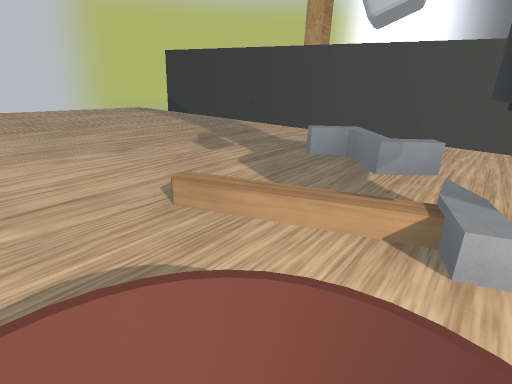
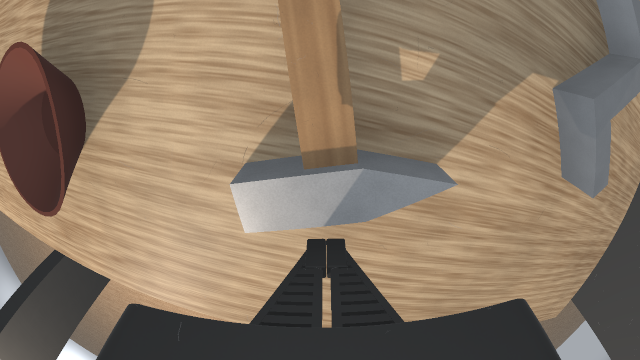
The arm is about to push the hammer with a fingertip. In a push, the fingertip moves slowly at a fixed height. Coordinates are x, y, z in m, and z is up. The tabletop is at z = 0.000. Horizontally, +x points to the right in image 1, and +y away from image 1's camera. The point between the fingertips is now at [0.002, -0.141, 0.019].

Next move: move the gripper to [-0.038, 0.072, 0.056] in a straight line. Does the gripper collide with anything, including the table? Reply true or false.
true
